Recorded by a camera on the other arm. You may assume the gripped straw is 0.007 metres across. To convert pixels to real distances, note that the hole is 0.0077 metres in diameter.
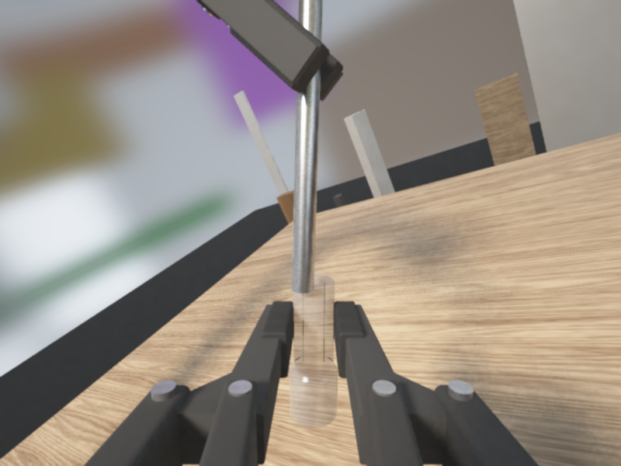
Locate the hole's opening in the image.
(313, 281)
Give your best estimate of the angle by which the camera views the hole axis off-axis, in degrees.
70
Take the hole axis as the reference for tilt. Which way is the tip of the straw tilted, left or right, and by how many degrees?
Left, 2 degrees
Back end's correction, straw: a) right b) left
b
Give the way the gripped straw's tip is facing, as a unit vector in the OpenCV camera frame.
[-0.03, 1.00, 0.09]
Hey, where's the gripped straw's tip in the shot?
(302, 290)
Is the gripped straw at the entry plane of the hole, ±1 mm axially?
Yes
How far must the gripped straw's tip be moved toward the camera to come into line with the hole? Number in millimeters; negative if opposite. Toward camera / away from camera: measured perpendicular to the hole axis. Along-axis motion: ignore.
-9.6
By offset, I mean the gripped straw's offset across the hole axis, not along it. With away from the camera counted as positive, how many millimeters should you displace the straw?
9.6 mm
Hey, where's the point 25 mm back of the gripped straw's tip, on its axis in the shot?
(304, 211)
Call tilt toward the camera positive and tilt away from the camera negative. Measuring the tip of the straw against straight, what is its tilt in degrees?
+5°
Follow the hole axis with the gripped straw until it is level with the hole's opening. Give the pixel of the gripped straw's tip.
(302, 291)
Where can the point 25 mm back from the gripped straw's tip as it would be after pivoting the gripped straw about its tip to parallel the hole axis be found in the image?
(302, 211)
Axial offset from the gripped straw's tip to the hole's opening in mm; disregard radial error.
0.5 mm
